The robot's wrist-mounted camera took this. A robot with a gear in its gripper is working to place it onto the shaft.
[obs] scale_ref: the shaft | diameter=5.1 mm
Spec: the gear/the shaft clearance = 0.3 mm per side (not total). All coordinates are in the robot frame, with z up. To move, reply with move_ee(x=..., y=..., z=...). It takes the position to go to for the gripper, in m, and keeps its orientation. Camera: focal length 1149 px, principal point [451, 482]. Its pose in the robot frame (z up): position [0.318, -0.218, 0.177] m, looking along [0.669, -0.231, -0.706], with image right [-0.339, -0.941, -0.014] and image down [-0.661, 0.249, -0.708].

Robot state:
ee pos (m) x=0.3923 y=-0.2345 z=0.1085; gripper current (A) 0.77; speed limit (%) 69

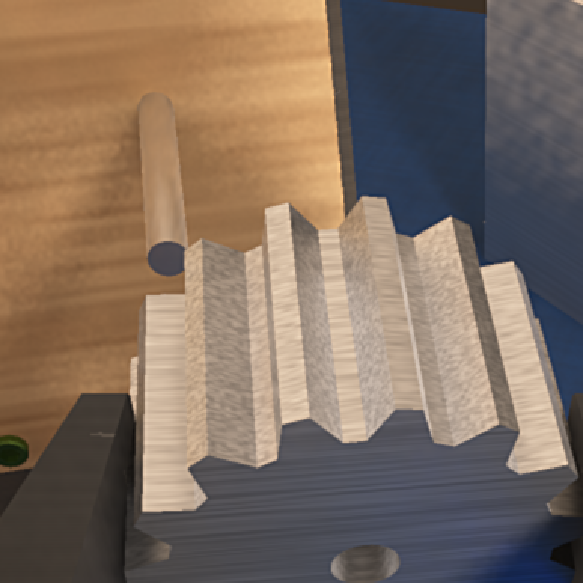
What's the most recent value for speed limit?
69%
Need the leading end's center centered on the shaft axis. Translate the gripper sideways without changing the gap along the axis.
move_ee(x=0.3944, y=-0.2183, z=0.0970)
